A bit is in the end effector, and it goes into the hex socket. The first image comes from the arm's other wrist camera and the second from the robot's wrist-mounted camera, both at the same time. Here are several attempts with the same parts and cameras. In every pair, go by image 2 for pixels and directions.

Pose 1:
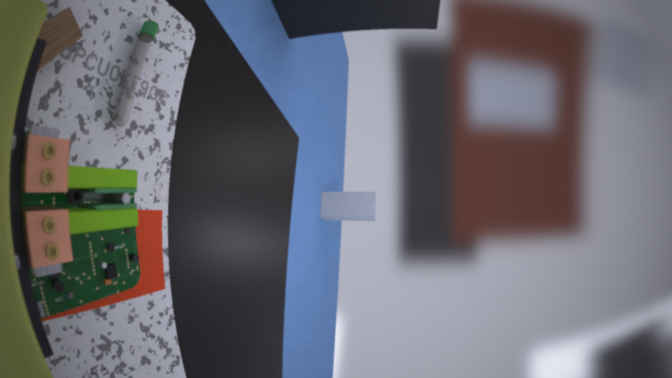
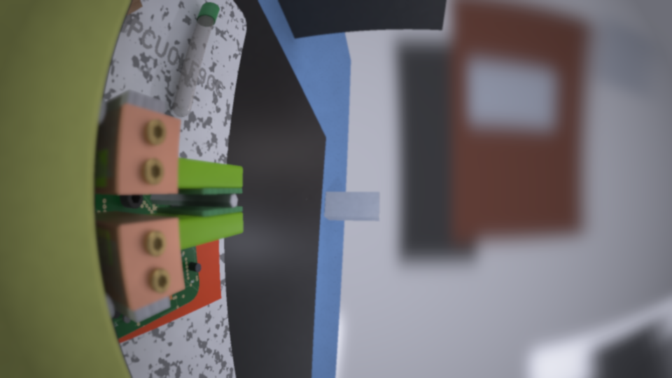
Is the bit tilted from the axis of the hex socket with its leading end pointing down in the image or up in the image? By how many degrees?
0°
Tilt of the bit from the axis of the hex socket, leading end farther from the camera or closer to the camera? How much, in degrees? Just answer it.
Closer, 2°
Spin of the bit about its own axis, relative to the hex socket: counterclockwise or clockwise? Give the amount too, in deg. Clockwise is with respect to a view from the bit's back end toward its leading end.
Counterclockwise, 10°

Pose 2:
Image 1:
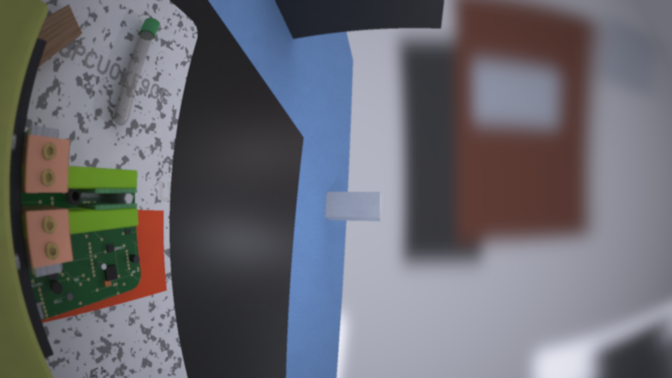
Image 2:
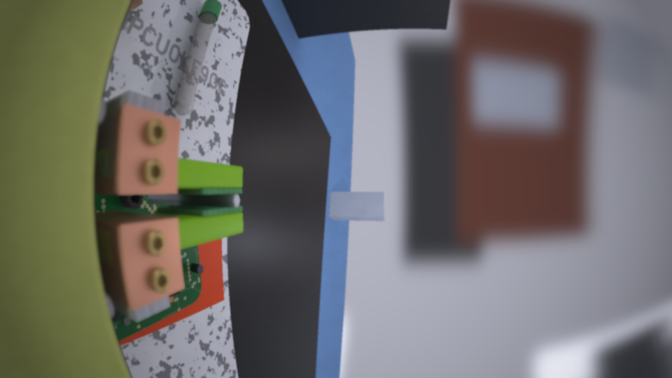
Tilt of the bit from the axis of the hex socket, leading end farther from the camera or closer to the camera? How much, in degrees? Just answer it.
Closer, 8°
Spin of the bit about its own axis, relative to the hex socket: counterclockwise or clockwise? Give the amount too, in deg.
Counterclockwise, 2°

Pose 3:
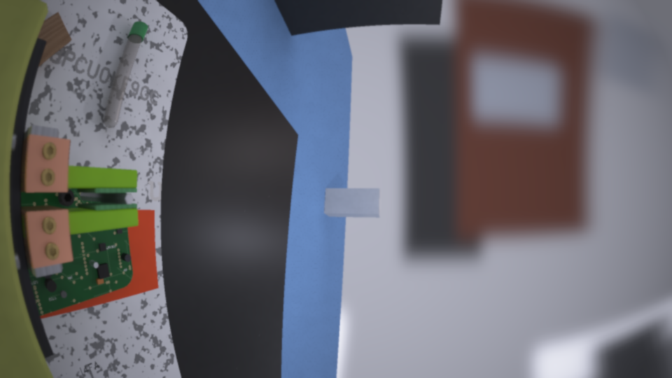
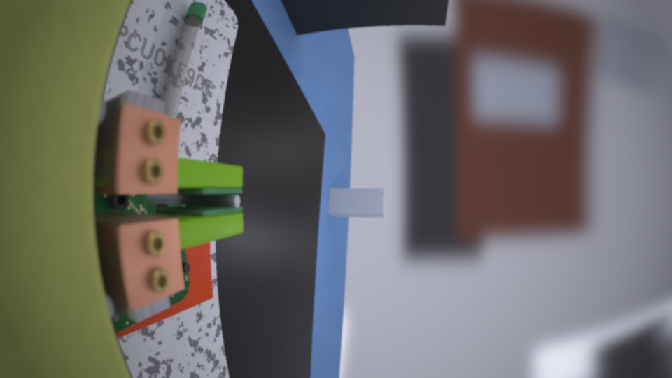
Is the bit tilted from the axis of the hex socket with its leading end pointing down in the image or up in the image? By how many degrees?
Up, 1°
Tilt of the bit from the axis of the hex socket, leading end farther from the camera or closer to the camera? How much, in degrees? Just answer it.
Closer, 9°
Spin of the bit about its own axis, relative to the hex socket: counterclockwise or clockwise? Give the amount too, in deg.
Clockwise, 1°

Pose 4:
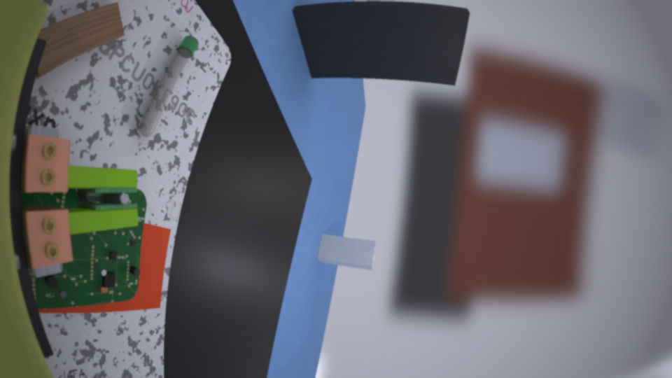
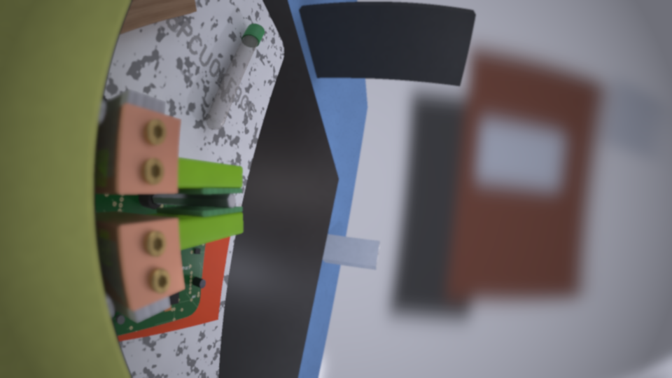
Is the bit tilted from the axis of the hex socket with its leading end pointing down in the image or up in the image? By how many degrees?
Down, 6°
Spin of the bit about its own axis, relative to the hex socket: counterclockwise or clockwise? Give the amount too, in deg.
Clockwise, 2°

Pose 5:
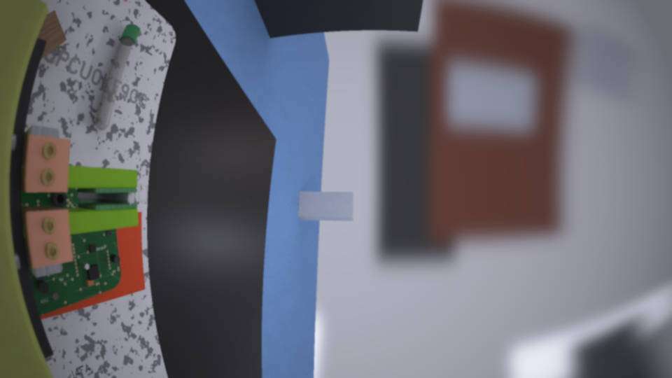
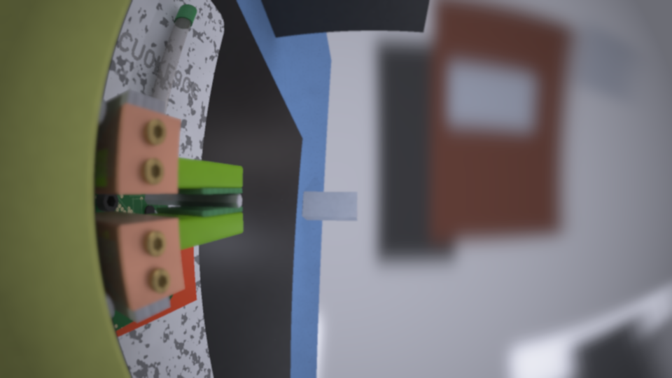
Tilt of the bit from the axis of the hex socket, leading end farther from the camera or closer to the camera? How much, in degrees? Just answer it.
Closer, 7°
